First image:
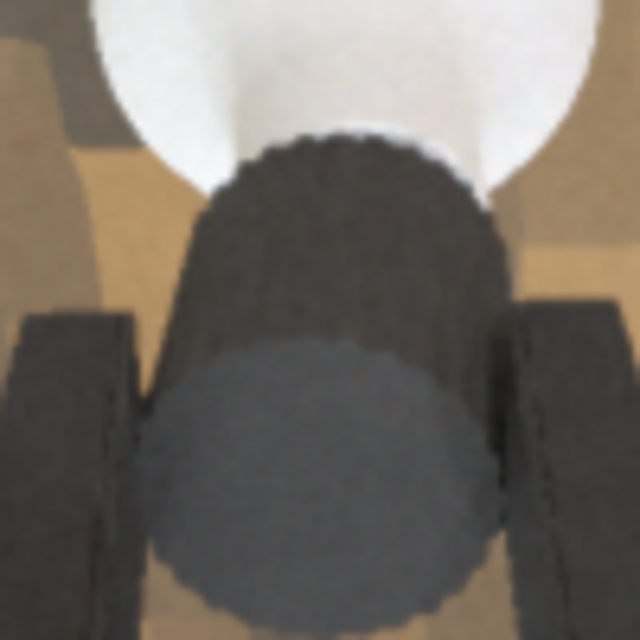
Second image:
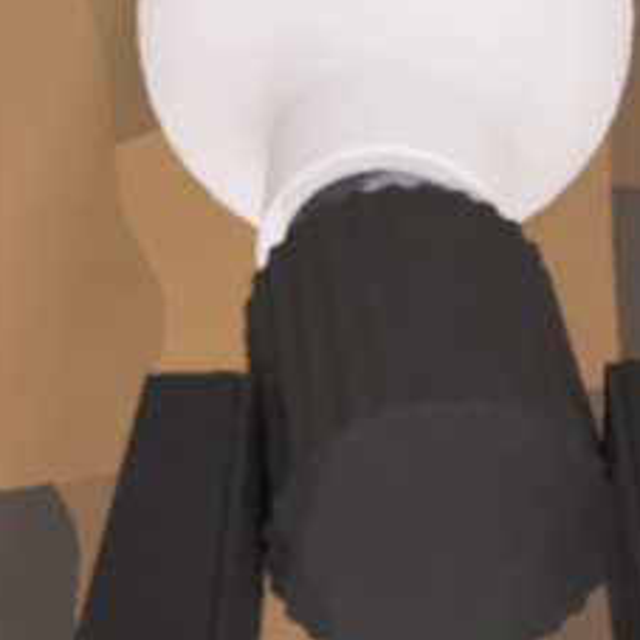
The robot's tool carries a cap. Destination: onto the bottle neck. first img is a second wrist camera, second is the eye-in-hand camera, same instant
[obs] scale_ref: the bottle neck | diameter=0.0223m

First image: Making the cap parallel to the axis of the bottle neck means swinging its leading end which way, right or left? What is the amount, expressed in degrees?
left, 6 degrees

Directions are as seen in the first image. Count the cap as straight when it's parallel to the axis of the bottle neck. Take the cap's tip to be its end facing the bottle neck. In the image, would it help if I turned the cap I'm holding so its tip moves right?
No
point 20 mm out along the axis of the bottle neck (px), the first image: [369, 376]
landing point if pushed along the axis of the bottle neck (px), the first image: [345, 227]

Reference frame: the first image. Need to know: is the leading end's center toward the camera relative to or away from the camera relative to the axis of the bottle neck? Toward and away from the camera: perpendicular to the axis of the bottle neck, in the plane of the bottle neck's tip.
toward

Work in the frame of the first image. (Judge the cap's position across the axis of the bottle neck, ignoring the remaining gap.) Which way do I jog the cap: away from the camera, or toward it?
away
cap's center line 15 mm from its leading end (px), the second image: [419, 421]
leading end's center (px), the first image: [348, 276]

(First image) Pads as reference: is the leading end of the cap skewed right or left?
right
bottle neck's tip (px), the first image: [361, 239]

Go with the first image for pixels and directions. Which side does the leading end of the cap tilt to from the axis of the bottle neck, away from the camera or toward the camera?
away

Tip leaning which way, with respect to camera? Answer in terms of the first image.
Away from the camera.
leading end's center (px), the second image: [399, 317]
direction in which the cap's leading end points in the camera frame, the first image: [0.10, -0.53, 0.84]
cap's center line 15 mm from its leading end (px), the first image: [332, 378]
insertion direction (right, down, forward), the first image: [0.00, -0.56, 0.83]
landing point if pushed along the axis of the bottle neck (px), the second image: [399, 272]
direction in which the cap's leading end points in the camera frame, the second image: [-0.10, -0.58, 0.81]
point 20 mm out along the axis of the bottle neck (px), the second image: [383, 387]
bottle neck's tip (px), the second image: [384, 260]
